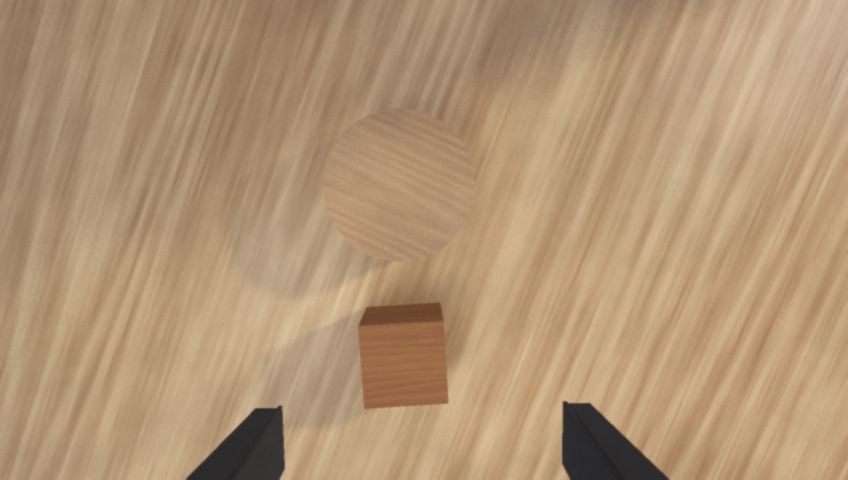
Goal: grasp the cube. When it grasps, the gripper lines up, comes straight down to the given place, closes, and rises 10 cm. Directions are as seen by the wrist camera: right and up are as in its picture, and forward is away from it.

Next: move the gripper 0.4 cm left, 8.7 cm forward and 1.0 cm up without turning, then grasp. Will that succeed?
Yes.

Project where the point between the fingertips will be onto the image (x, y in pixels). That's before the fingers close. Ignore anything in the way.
(414, 331)

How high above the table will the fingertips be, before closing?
2.5 cm
